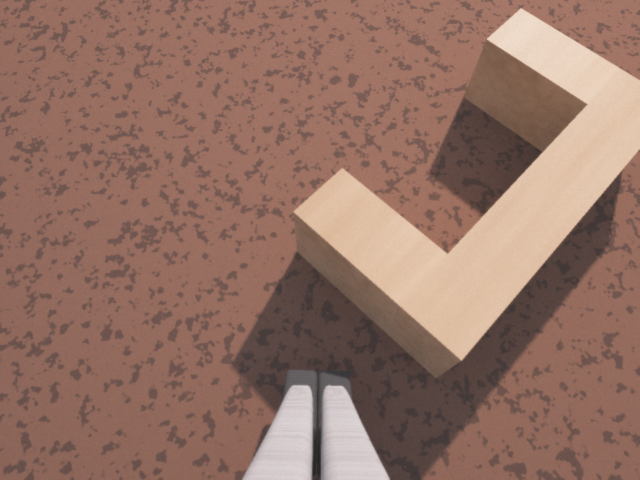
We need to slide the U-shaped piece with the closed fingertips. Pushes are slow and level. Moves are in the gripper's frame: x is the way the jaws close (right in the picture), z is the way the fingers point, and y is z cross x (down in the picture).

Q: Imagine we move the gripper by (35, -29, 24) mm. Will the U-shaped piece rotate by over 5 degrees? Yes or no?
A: No

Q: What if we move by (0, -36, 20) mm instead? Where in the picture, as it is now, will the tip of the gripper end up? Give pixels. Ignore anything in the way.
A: (319, 253)

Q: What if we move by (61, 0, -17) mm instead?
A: (551, 430)
